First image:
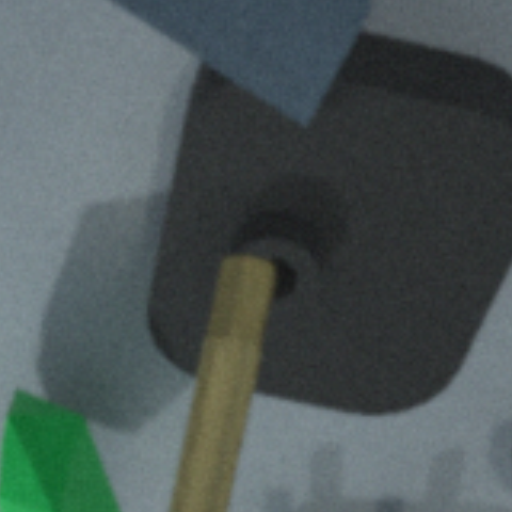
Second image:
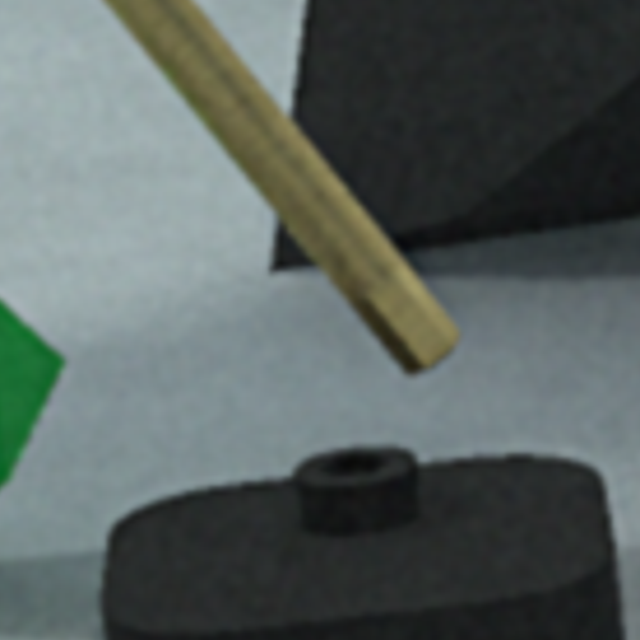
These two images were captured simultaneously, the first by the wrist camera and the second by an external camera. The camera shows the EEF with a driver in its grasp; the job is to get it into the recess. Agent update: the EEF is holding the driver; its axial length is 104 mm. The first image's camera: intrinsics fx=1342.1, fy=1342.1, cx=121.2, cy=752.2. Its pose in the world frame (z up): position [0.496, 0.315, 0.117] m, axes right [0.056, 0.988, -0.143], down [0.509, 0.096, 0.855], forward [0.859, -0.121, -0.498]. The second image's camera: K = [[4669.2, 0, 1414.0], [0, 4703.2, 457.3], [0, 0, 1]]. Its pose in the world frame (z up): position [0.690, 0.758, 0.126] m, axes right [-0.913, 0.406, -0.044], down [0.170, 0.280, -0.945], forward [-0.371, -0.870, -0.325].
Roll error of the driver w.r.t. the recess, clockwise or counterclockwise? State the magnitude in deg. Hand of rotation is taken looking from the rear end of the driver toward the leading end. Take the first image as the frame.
14.2° counterclockwise
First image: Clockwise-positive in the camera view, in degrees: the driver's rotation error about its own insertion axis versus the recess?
-14.2°
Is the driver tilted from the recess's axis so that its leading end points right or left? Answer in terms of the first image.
right
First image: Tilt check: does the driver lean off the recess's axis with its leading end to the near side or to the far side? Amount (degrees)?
30.8° to the near side
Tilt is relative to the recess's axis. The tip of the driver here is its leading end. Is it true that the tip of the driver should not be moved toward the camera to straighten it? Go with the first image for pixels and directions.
Yes
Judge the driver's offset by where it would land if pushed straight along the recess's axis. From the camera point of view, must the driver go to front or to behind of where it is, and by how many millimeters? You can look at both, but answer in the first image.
To behind, 9.5 mm
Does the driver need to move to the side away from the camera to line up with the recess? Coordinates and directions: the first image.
Yes
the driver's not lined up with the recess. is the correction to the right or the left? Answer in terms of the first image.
to the right
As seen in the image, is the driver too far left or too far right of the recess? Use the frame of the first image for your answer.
Too far left
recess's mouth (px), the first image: (272, 279)
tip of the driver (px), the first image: (250, 263)
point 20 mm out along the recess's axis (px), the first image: (257, 392)
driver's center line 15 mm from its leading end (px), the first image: (224, 389)
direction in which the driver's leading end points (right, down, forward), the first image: [0.21, -0.98, -0.02]
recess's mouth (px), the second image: (355, 465)
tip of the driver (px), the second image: (436, 357)
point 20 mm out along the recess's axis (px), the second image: (331, 273)
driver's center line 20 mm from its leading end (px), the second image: (311, 202)
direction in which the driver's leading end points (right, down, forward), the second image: [0.54, 0.76, 0.37]
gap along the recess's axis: 9.1 mm
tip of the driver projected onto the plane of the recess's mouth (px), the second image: (446, 443)
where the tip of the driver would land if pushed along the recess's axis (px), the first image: (257, 213)
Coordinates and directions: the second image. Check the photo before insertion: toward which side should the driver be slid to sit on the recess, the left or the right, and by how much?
The left, 9.2 mm
